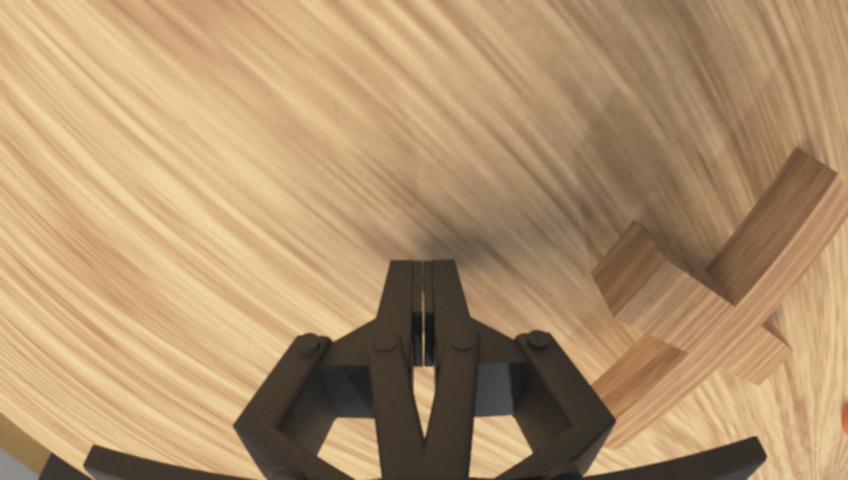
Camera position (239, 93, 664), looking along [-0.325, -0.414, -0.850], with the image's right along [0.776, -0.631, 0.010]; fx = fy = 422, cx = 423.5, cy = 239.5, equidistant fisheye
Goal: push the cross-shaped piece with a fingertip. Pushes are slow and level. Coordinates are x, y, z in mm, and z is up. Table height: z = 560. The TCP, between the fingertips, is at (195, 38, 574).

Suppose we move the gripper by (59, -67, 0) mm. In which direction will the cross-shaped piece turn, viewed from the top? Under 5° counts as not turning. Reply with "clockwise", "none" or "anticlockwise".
clockwise
